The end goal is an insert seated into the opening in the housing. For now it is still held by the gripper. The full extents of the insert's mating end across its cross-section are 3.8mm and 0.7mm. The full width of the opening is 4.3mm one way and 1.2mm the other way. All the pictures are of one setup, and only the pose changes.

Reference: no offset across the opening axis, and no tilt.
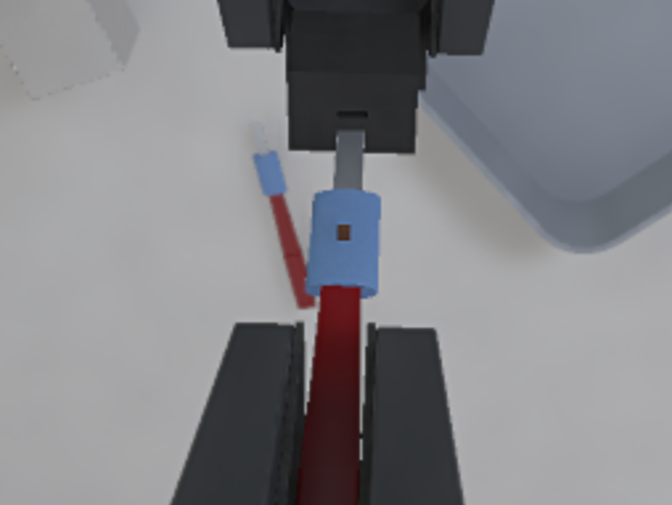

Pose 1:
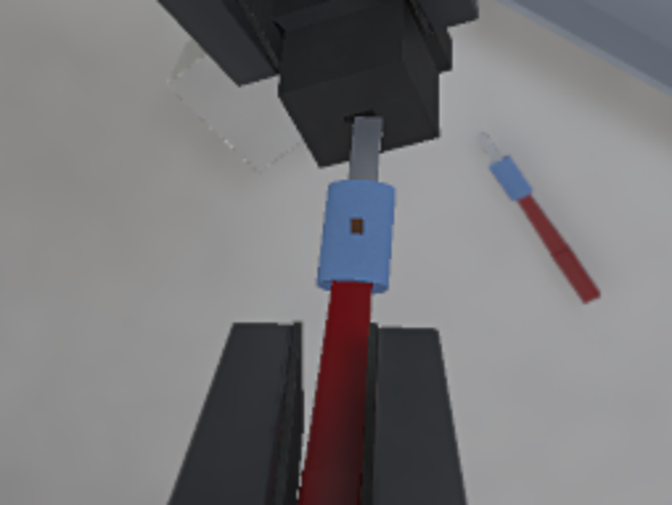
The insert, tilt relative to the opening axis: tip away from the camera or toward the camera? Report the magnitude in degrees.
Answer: 4° toward

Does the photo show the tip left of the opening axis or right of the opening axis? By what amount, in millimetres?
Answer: 1.3 mm right

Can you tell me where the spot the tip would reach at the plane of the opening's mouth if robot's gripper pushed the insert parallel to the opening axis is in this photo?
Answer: [369, 114]

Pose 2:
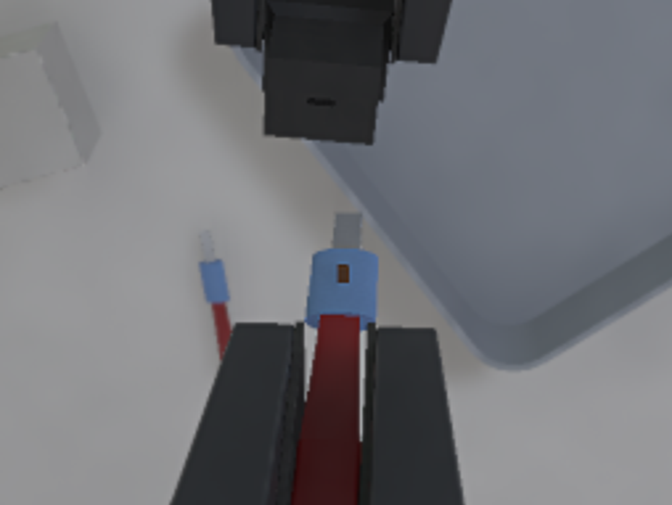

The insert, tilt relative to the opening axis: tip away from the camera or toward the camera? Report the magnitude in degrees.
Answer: 10° away

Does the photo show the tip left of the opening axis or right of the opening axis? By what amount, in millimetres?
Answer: 5.5 mm right

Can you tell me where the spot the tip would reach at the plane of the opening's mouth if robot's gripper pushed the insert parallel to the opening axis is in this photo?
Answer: [356, 105]

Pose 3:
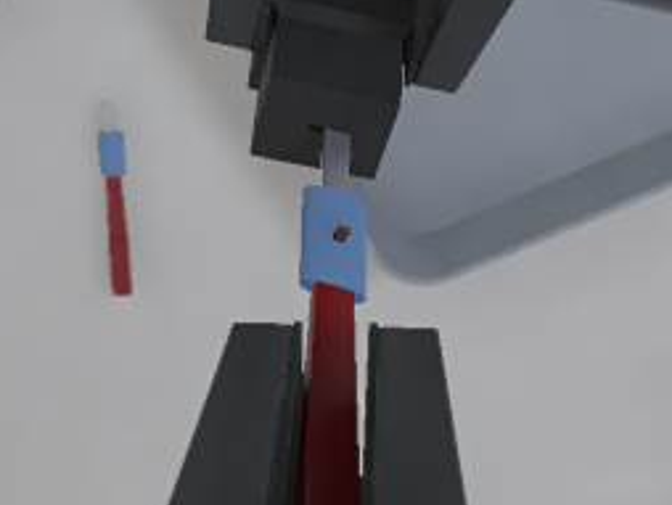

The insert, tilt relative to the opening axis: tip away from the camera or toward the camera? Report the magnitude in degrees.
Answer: 0°

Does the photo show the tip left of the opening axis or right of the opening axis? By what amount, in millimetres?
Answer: 1.7 mm right

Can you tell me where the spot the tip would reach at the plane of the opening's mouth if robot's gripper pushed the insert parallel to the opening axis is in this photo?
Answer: [336, 131]

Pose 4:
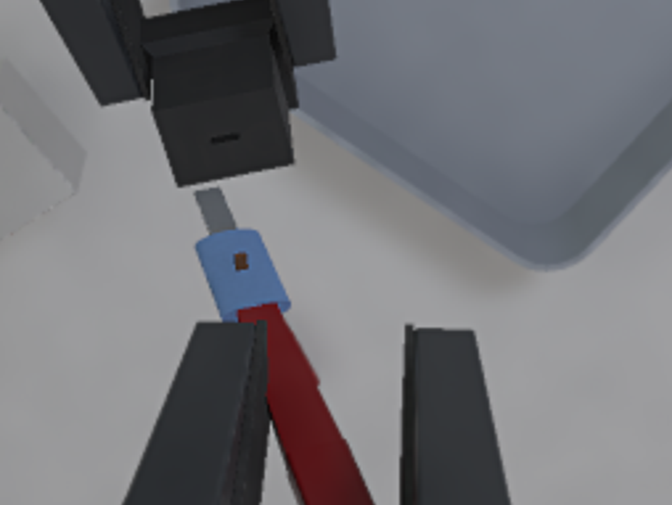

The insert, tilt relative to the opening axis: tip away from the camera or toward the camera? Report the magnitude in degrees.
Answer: 7° away

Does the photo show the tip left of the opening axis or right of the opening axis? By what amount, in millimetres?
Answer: 2.8 mm left

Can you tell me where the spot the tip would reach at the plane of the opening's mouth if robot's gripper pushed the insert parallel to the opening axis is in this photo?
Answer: [205, 137]

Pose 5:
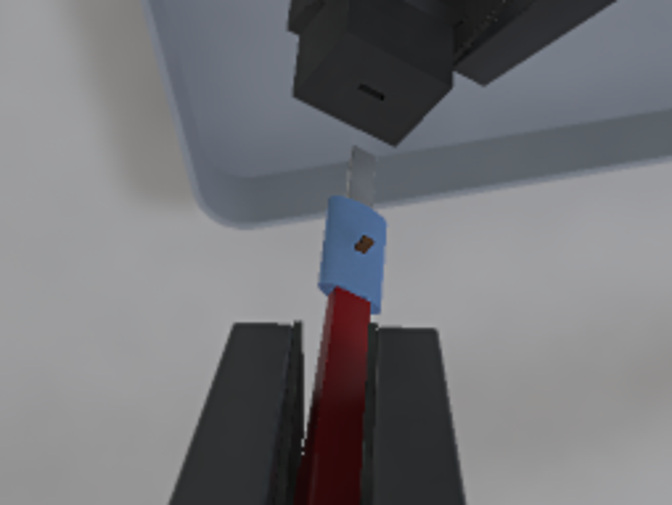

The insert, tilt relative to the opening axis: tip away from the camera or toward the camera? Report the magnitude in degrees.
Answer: 6° away

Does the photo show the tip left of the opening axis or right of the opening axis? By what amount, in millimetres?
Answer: 0.6 mm left

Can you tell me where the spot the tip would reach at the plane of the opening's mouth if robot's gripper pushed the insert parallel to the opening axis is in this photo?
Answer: [367, 98]

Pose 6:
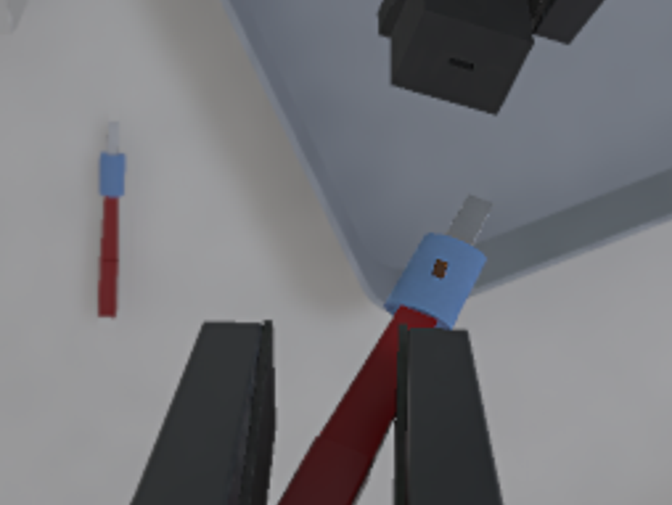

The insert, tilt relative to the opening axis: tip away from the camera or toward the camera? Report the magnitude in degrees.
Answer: 10° away

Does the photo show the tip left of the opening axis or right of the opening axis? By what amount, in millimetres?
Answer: 0.8 mm right

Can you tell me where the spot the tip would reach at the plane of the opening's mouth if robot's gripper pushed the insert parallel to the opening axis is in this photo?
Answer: [468, 79]

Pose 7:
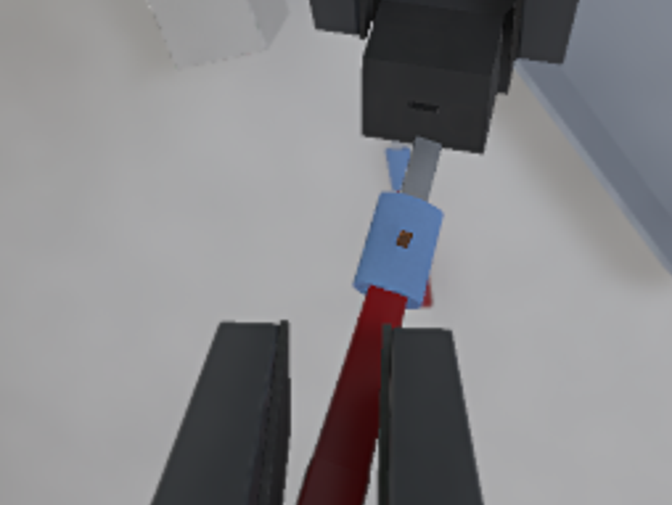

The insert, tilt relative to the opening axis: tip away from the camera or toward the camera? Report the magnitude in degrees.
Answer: 1° away

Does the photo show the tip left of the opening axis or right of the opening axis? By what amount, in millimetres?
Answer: 1.9 mm right

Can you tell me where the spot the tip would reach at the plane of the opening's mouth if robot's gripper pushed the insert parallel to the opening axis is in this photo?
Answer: [437, 108]
